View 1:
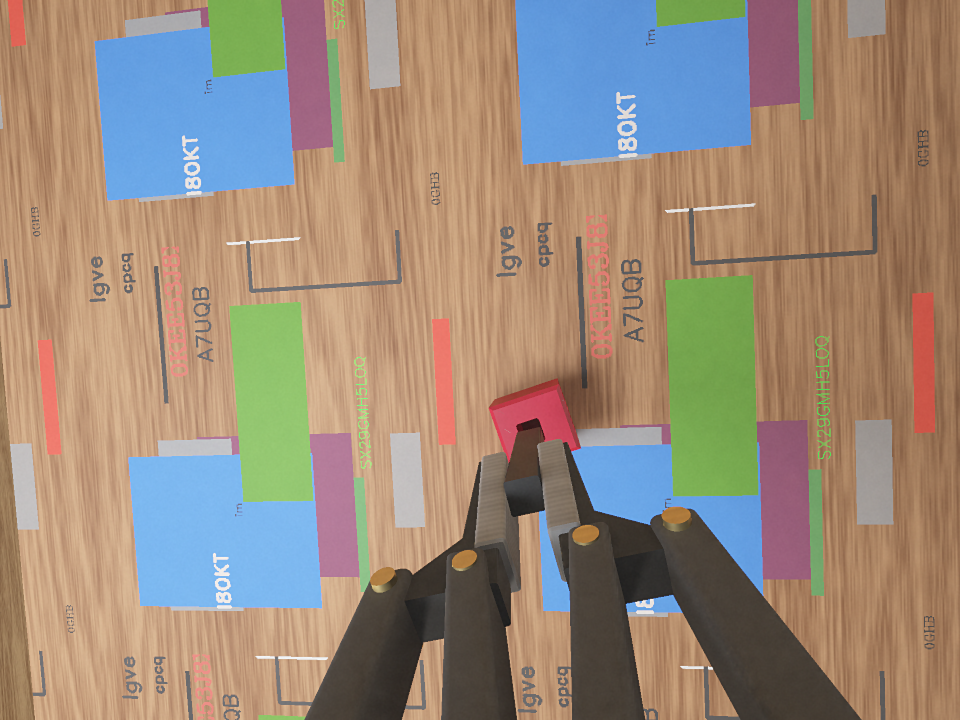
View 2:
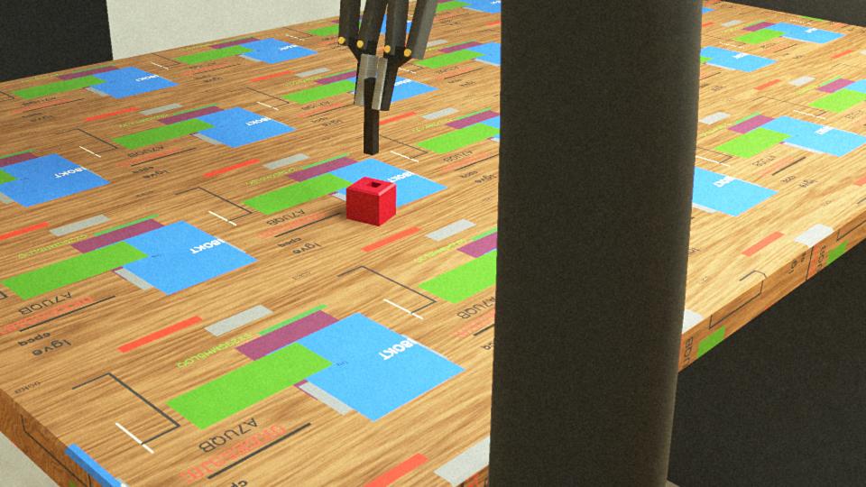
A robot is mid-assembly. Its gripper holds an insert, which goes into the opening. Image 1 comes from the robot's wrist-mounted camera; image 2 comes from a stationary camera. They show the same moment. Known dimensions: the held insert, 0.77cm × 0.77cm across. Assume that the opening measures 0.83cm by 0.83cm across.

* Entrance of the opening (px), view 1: (530, 432)
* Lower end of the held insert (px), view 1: (531, 441)
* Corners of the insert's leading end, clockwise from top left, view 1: (515, 432), (540, 426), (546, 451), (522, 456)
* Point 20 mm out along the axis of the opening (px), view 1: (528, 445)
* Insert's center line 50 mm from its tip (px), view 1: (525, 495)
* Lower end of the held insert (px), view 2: (371, 152)
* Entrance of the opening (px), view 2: (374, 184)
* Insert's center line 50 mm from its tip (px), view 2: (371, 79)
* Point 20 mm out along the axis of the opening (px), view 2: (373, 156)
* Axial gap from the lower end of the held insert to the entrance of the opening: 23 mm
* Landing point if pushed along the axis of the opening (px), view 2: (371, 184)
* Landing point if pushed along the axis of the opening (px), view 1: (533, 427)
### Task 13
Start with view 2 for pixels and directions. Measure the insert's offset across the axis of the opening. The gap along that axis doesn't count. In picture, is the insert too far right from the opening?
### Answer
No
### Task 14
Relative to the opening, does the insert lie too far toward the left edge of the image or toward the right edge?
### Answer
It lies too far toward the left edge.
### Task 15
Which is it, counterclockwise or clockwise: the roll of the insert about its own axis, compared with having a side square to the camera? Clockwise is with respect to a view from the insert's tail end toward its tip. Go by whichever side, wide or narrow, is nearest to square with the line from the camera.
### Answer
Clockwise
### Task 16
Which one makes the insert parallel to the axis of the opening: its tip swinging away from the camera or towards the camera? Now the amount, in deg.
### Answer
Away, 0.5°
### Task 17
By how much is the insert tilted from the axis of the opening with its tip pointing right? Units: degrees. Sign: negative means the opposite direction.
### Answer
-0.6
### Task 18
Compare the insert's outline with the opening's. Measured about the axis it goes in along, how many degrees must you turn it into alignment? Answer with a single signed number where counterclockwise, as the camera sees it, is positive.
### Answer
+4.9 degrees
